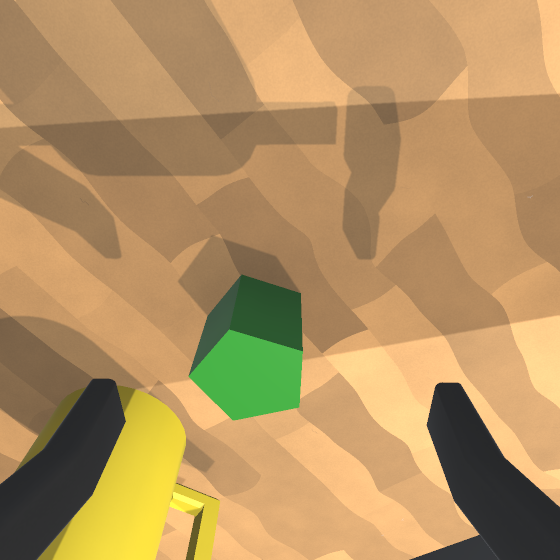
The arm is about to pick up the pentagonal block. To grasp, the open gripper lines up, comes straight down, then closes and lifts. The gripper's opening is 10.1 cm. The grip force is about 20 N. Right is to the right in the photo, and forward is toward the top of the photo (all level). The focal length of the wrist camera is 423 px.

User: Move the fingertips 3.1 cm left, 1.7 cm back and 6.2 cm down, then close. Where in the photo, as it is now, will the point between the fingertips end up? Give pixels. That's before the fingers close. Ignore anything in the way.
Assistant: (214, 334)

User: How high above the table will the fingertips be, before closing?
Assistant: 0.6 cm

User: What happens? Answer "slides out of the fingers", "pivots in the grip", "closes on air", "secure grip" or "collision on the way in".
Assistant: secure grip

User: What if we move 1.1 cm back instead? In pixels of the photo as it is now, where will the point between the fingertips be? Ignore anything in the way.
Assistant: (274, 427)

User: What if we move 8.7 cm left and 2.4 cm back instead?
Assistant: (32, 449)

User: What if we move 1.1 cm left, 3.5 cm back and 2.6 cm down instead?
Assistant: (251, 419)

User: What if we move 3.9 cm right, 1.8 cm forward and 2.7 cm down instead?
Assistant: (384, 314)

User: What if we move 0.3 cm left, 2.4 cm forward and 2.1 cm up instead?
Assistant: (257, 394)

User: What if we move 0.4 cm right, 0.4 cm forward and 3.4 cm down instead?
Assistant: (287, 333)

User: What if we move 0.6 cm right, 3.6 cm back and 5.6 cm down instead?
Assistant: (290, 373)

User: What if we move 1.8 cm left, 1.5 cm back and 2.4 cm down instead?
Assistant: (232, 386)
